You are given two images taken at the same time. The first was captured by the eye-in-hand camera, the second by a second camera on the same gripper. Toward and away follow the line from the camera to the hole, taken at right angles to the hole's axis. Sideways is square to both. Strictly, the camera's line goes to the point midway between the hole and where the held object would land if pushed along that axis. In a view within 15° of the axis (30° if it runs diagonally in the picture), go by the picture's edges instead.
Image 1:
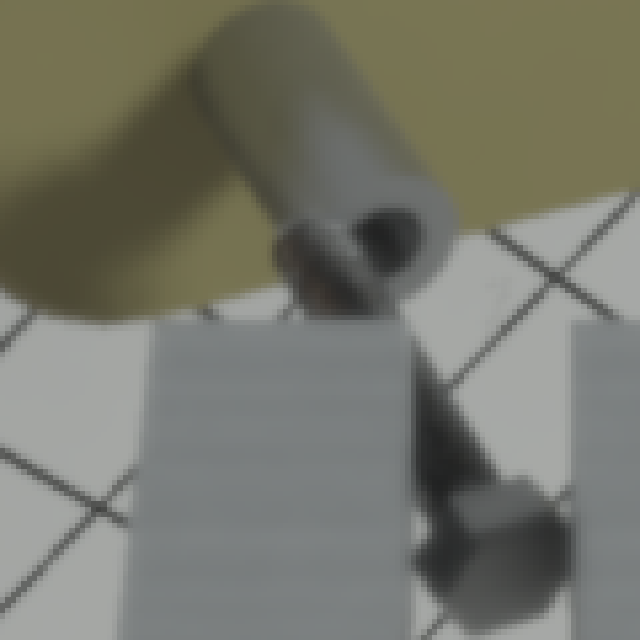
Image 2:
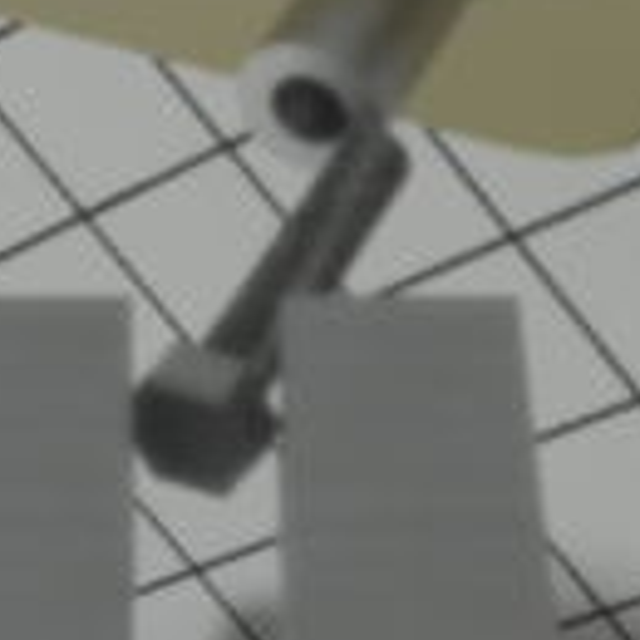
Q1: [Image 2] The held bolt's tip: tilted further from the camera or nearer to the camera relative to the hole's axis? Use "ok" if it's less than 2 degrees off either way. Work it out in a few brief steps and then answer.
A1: If it were straight, the held bolt would be seen about 43° from end-on
It's seen about 40° from end-on
Its back end leans 43 - 40 = 3° nearer to the camera, so its tip points further from the camera
Final answer: Further
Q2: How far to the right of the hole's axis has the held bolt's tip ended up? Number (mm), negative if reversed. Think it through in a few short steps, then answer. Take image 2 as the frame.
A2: Tip at (377, 156), hole at (309, 110)
Gap along the axis ≈ 0.2 mm
Pushed straight in, it lands at (379, 153)
Its miss has a component of 82.1 px to the right
Scale that way ≈ 26.54 px/mm
Offset = 82.1 / 26.54 = 3.1 mm
Final answer: 3.1
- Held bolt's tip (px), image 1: (308, 242)
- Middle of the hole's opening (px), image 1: (382, 245)
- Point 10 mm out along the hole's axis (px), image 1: (493, 413)
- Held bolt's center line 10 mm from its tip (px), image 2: (275, 307)
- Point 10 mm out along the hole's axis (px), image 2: (203, 268)
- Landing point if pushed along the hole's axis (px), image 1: (306, 239)
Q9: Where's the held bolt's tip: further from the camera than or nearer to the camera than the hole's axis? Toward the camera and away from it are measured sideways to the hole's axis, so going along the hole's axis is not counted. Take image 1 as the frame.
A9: Nearer
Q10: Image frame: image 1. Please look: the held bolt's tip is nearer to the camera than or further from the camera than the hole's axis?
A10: Nearer
